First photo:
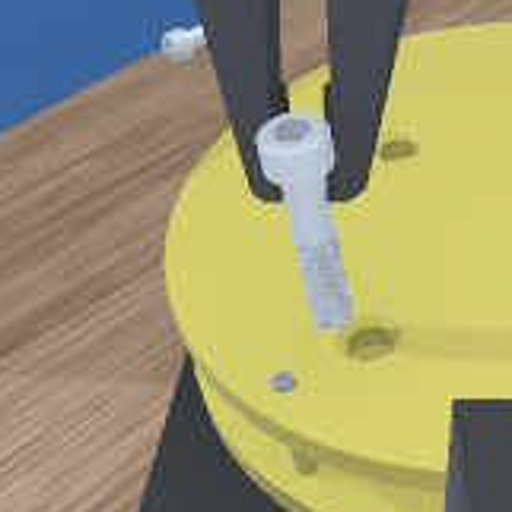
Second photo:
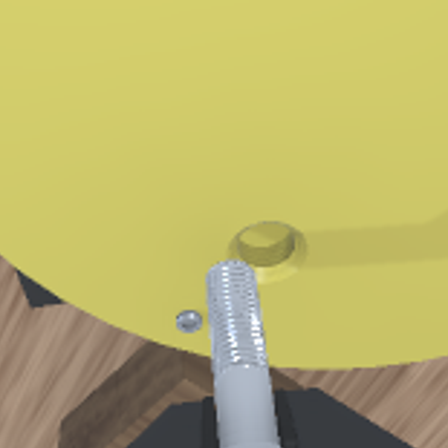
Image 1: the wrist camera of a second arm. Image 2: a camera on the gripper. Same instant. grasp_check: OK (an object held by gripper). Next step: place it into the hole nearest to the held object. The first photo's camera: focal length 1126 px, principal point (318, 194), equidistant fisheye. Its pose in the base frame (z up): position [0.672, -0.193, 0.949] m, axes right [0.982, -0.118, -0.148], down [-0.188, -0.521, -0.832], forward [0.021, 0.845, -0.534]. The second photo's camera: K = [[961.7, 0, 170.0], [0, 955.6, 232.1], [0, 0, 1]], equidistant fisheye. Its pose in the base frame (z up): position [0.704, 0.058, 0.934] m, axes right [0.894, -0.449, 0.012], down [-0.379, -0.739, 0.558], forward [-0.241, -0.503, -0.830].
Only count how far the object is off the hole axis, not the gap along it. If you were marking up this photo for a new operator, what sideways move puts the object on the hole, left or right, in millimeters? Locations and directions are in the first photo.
Right, 5.9 mm
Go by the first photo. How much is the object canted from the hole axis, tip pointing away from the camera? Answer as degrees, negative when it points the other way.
0
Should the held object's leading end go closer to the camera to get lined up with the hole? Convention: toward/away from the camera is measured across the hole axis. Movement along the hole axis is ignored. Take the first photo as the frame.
yes
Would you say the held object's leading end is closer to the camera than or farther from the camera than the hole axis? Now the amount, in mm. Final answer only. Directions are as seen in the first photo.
farther, 2.3 mm
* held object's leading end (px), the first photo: (332, 317)
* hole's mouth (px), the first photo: (368, 337)
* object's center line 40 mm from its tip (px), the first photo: (296, 150)
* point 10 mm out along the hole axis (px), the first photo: (361, 300)
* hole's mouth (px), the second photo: (267, 253)
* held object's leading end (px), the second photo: (230, 277)
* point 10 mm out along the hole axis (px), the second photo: (274, 295)
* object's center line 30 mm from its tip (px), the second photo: (247, 427)
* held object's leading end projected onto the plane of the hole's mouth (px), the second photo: (227, 256)
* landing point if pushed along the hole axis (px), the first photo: (337, 335)
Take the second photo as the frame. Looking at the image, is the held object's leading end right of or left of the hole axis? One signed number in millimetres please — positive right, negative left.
-6.3
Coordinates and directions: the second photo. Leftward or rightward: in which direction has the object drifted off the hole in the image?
Leftward
